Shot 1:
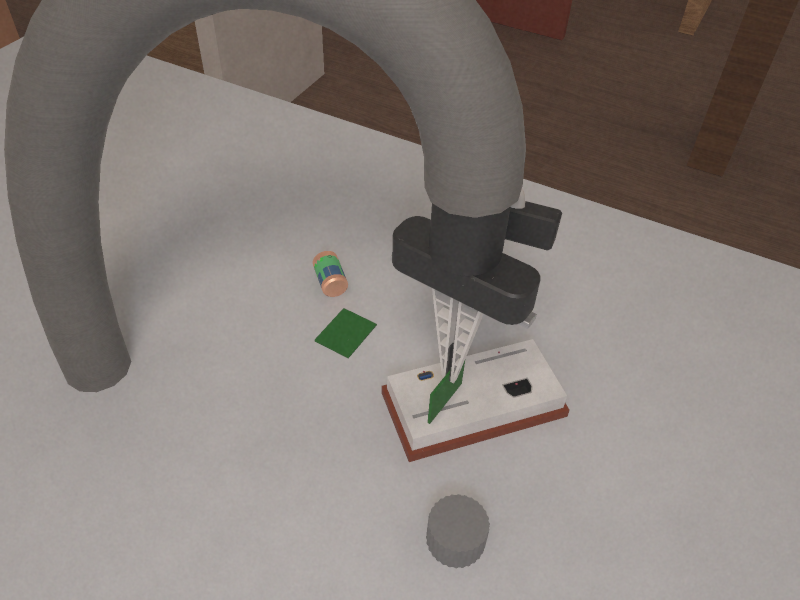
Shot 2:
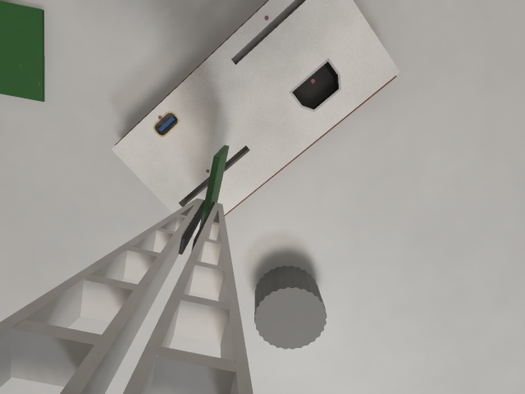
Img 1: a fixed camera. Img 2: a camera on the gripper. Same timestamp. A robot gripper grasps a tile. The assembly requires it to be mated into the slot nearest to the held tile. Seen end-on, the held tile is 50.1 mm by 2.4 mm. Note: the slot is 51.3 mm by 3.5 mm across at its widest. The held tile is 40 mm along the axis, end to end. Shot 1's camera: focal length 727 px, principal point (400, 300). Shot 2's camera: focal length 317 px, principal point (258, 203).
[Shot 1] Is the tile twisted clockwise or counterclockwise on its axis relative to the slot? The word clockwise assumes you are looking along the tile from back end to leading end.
counterclockwise

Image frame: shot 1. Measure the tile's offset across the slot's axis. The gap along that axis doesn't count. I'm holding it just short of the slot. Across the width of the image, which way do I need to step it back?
To the left.

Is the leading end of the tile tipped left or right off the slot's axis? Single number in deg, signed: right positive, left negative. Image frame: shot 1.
0

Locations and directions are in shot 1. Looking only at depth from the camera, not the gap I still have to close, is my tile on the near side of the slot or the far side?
It's on the near side.

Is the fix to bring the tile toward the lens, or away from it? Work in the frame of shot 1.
Away from the lens, 5.6 mm.
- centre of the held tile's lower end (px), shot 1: (445, 403)
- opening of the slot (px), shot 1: (440, 409)
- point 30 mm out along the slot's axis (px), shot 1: (443, 388)
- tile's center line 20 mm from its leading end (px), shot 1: (446, 388)
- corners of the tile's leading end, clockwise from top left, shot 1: (459, 382), (461, 383), (429, 424), (427, 423)
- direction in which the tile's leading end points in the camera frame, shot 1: [-0.03, 0.69, 0.73]
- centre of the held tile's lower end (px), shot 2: (216, 193)
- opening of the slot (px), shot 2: (213, 177)
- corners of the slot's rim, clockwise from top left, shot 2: (178, 202), (246, 145), (250, 150), (182, 207)
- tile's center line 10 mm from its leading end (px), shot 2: (214, 198)
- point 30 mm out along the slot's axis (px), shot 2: (204, 190)
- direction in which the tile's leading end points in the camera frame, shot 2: [0.00, -0.28, 0.96]
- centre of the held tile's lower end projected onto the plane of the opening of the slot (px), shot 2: (220, 185)
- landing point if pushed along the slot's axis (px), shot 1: (443, 415)

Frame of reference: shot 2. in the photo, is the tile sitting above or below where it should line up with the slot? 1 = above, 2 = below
2
